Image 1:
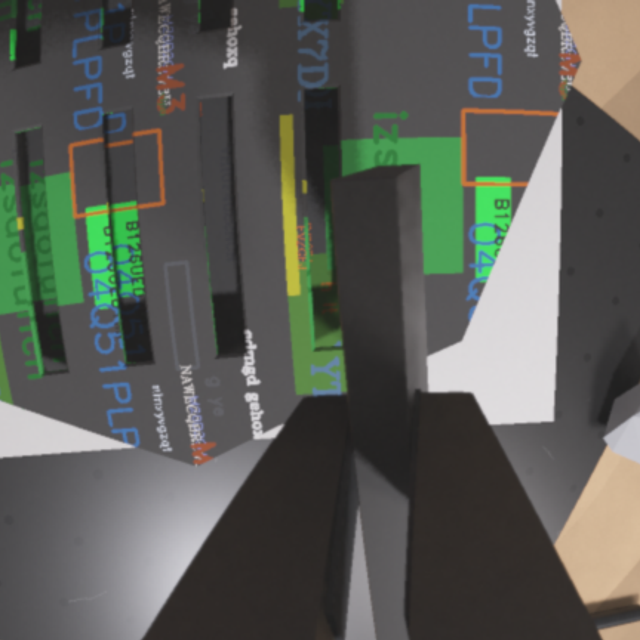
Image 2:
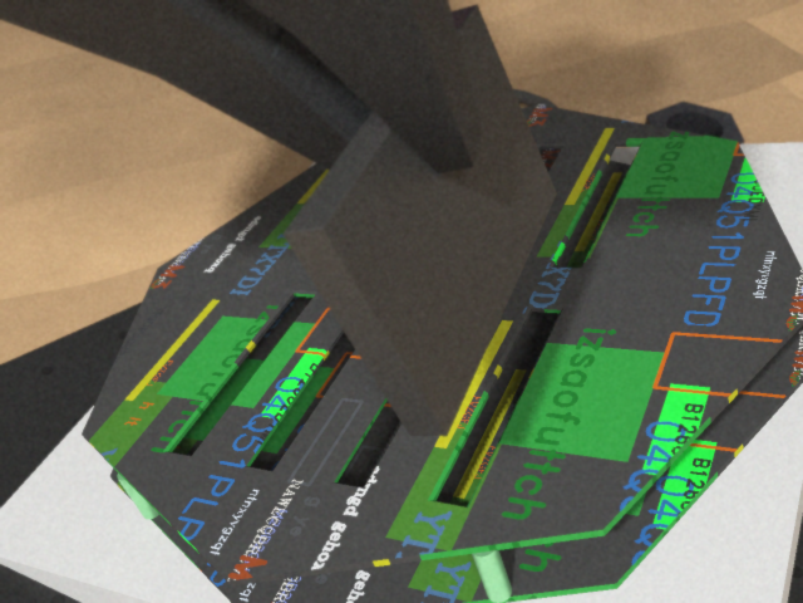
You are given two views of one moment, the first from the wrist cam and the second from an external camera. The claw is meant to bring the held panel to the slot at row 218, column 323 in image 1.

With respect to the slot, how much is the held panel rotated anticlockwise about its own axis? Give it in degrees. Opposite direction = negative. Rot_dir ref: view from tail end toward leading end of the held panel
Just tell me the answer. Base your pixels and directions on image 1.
1
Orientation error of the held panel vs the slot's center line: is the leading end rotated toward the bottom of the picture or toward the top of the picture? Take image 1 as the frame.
Up
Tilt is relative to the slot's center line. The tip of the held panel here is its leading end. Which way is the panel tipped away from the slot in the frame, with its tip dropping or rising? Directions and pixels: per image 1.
rising
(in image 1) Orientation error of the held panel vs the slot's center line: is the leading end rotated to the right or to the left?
Right
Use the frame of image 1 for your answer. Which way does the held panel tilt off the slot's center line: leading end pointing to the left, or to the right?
Right
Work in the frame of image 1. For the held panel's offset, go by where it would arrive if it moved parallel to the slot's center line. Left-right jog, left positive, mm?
15.4 mm
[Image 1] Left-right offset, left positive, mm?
-15.4 mm
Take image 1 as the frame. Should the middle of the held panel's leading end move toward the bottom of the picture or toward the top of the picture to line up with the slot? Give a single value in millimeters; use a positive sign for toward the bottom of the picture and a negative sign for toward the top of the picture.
-19.4
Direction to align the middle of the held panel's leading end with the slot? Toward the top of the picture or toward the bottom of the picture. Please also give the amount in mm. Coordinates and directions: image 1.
19.4 mm up
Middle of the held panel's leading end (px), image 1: (407, 342)
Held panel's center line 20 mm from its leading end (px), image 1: (396, 386)
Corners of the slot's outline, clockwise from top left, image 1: (303, 88), (337, 86), (346, 346), (314, 348)
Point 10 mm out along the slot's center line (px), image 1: (321, 221)
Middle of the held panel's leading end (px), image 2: (491, 302)
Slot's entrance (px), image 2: (502, 394)
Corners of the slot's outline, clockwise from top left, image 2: (530, 306), (560, 307), (466, 504), (432, 498)
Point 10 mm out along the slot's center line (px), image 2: (491, 360)
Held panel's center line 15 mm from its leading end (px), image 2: (457, 234)
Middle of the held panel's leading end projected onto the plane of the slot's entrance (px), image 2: (540, 472)
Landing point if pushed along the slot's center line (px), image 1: (394, 299)
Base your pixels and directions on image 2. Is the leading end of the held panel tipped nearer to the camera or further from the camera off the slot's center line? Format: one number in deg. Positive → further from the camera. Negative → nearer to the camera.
-1
